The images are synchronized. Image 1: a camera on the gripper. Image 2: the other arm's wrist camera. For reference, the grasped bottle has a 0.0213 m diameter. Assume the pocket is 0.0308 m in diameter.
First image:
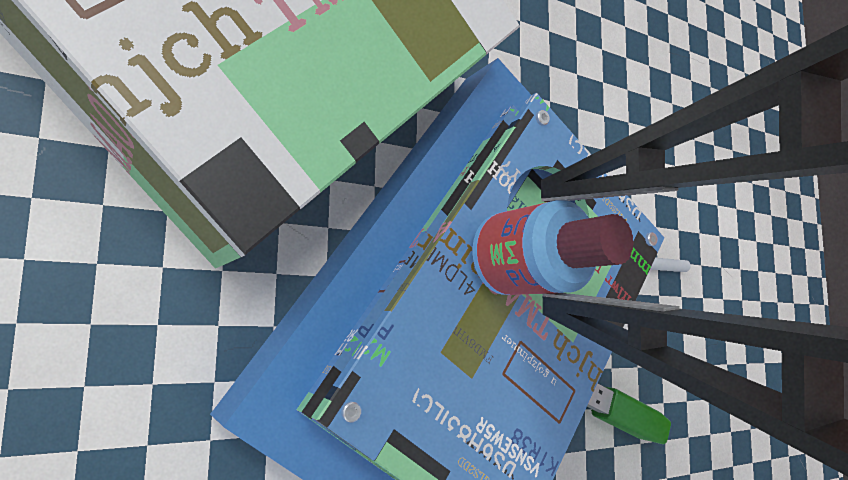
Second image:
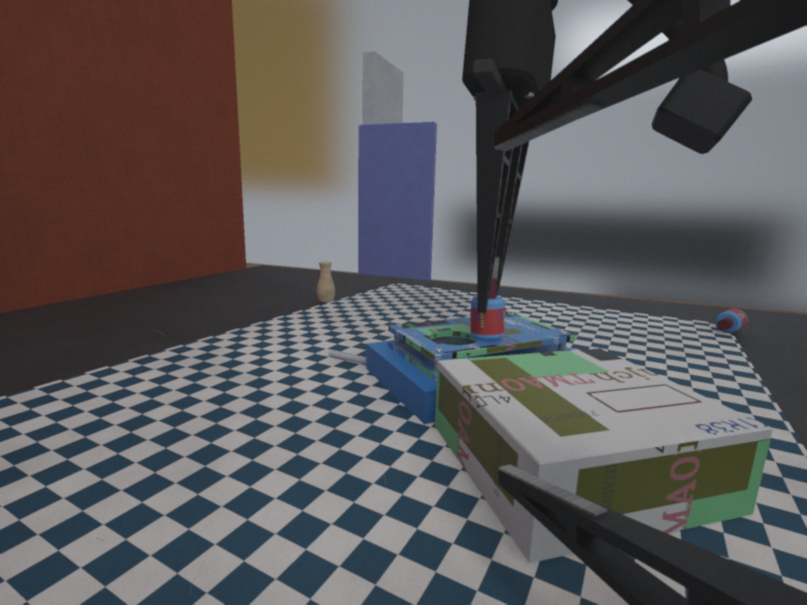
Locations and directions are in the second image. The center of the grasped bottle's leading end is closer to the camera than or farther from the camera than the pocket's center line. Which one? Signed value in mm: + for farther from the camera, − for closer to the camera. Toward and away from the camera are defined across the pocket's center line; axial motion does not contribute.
4.8

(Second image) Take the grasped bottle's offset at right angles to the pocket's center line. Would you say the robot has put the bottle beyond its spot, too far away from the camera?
Yes

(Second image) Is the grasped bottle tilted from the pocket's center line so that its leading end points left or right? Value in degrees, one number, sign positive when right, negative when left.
3

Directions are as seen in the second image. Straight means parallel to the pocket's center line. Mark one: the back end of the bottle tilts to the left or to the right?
left

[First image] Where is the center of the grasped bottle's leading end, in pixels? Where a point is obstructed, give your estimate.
[499, 254]

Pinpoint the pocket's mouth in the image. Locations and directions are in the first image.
[550, 218]

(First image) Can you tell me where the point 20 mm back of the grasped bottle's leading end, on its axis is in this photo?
[555, 247]

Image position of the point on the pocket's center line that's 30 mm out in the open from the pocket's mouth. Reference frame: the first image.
[636, 199]

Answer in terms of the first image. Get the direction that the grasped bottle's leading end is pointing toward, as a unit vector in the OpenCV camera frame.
[-0.54, 0.11, 0.84]

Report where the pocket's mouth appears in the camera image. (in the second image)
[453, 337]

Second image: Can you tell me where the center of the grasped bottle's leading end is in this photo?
[487, 336]

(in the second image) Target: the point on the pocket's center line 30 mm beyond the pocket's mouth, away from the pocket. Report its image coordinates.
[456, 291]

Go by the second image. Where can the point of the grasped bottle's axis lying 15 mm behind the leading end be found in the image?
[487, 313]

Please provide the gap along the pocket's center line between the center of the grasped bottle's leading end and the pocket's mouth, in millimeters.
0.7

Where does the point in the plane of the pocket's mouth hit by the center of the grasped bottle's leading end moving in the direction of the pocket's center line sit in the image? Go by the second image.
[487, 337]

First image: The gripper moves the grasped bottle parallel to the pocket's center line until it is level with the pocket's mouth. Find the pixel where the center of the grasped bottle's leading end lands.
[498, 254]

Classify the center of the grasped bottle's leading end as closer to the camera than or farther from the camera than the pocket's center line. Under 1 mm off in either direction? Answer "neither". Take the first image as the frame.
Closer

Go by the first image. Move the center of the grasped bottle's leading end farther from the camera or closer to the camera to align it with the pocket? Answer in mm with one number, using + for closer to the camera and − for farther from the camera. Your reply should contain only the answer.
-20.5
